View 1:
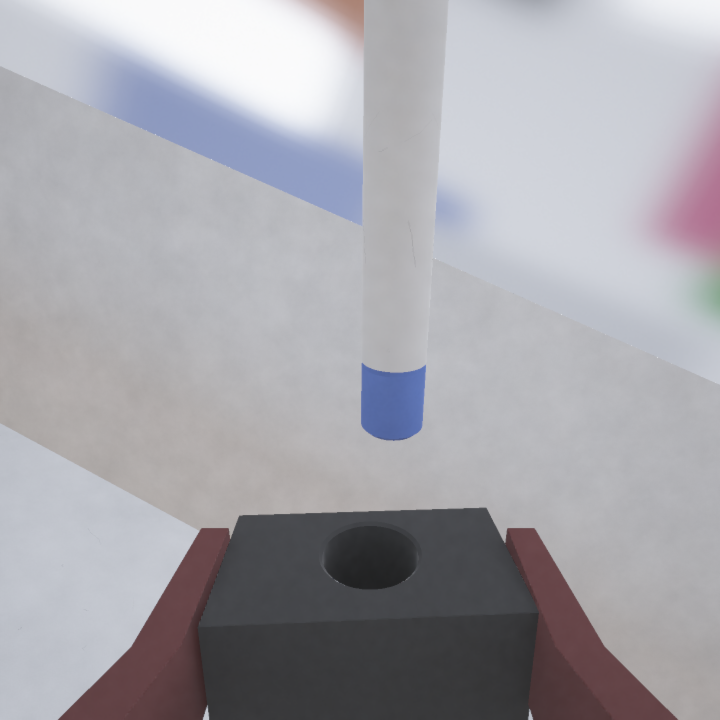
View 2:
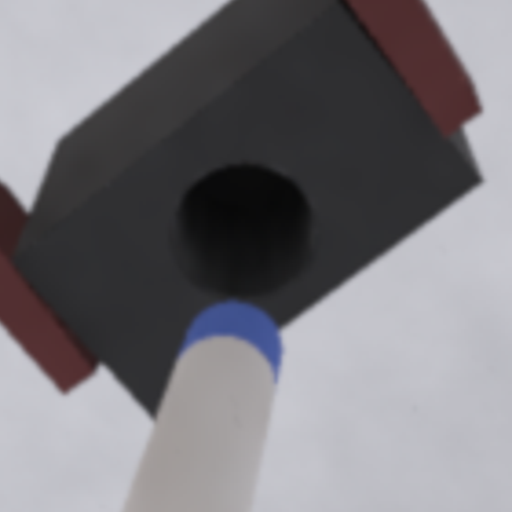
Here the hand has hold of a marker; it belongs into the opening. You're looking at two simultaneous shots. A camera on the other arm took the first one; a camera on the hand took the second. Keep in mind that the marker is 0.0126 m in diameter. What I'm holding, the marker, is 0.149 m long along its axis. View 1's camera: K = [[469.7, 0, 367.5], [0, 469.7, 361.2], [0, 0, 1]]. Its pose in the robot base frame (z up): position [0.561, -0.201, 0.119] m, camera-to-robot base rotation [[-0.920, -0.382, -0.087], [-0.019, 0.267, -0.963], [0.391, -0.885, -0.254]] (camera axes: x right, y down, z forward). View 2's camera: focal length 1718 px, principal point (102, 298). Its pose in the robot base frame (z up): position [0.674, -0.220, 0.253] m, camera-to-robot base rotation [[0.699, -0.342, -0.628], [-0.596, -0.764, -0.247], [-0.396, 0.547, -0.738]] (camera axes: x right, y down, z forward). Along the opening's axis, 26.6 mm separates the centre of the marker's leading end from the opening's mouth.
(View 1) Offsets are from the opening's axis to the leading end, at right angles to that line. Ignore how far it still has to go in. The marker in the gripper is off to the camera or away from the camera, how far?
Away from the camera, 4.7 mm.
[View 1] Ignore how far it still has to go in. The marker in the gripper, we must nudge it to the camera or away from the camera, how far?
To the camera, 4.7 mm.
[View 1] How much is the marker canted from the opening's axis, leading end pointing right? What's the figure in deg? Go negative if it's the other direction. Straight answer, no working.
-1
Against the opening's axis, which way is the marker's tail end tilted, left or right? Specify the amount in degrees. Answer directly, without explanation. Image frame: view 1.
right, 1°
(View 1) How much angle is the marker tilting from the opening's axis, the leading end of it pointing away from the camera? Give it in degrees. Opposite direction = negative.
6
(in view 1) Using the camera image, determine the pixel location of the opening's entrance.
(370, 551)
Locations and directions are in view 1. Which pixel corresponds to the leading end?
(391, 427)
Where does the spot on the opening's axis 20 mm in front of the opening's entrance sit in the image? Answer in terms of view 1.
(370, 466)
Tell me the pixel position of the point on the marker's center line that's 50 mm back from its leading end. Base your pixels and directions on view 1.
(400, 164)
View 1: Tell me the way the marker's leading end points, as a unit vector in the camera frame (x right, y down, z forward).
[-0.01, 0.93, 0.37]
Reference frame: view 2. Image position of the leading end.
(234, 346)
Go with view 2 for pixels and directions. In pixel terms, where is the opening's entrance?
(244, 233)
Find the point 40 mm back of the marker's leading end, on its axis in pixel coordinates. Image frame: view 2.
(201, 464)
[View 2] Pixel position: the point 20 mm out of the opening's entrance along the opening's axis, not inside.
(242, 283)
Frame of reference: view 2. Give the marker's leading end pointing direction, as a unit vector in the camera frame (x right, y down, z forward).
[0.16, -0.29, 0.94]
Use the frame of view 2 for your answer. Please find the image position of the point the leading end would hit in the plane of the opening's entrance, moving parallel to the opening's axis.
(237, 274)
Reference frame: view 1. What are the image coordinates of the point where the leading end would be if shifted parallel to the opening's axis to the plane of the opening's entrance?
(390, 538)
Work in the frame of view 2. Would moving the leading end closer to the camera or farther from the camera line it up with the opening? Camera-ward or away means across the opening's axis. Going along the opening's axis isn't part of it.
closer
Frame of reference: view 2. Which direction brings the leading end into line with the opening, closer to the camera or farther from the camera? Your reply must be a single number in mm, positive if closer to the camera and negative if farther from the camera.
6.3
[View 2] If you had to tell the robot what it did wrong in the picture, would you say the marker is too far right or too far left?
I'd say it's too far left.
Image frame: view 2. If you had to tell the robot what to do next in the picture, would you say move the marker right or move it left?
I'd say move it right.
